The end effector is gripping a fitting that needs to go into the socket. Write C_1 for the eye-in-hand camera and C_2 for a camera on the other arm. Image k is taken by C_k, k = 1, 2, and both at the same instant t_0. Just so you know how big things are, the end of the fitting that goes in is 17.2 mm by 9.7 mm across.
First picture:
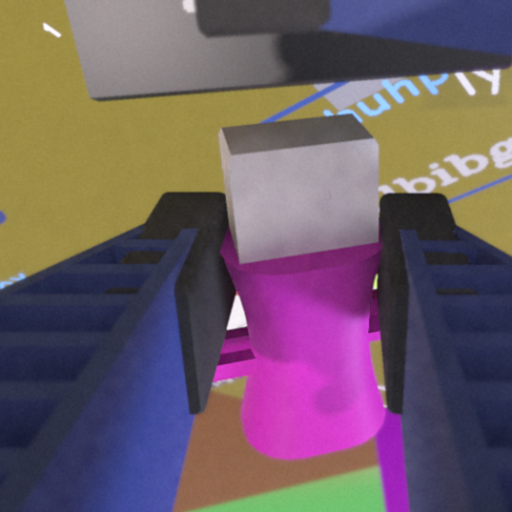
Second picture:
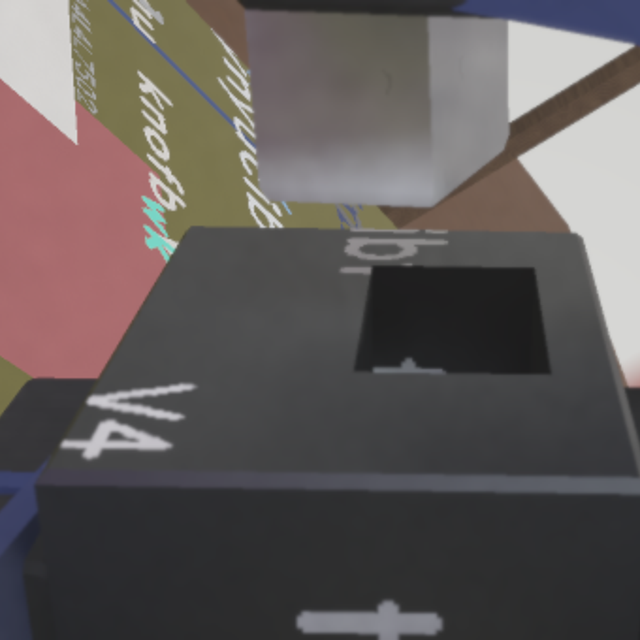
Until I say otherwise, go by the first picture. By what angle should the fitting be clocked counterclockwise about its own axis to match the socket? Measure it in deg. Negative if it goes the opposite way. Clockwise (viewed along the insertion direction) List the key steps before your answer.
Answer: Across its tip, its midline runs from (225, 140) to (362, 125)
Matched to the socket, that would run from (226, 134) to (365, 131)
So it's rolled about 15° clockwise
So: 15

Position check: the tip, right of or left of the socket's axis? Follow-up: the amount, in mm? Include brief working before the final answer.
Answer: Tip at (295, 132), socket at (286, 65)
Gap along the axis ≈ 8.6 mm
Pushed straight in, it lands at (287, 58)
Its miss has a component of 1.1 px right
Scale that way ≈ 9.21 px/mm
Offset = 1.1 / 9.21 = 0.1 mm
So: right, 0.1 mm

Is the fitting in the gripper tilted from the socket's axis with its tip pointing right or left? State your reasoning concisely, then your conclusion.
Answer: Tip at (295, 132)
30 mm back along its center line: (308, 337)
If it were straight, that would be at (321, 341)
The difference has a component of 12.0 px left
At about 7.24 px/mm, that's 12.0 / 7.24 = 1.7 mm
Its rear end leans asin(1.7 / 30) = 3° that way, so its tip points right
So: right

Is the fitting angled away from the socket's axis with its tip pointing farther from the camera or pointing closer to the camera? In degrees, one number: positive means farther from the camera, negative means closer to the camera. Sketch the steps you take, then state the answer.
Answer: Tip at (295, 132)
30 mm back along its center line: (308, 337)
If it were straight, that would be at (321, 341)
The difference has a component of 5.4 px farther from the camera
At about 4.19 px/mm, that's 5.4 / 4.19 = 1.3 mm
Its rear end leans asin(1.3 / 30) = 2° that way, so its tip points closer to the camera
So: -2

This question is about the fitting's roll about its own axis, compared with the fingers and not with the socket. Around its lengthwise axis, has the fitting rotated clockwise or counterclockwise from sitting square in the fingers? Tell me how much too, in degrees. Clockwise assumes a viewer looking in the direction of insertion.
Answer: clockwise, 15°

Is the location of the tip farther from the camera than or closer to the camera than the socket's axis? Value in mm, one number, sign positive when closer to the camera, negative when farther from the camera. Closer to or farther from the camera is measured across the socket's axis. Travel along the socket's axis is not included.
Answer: -3.6

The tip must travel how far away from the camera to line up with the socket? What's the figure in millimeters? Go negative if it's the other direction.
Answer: -3.6
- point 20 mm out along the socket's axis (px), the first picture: (307, 233)
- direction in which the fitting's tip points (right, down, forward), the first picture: [-0.02, -0.86, -0.50]
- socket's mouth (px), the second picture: (453, 314)
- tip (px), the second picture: (394, 173)
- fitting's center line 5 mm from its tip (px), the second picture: (391, 84)
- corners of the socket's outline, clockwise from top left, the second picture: (371, 265), (534, 267), (551, 375), (353, 371)
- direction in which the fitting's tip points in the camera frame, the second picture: [0.02, 0.91, 0.42]
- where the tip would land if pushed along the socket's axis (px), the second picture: (395, 312)

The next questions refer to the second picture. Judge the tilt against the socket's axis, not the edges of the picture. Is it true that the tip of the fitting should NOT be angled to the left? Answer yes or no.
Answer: no

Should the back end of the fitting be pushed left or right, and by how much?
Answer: Right, 2°
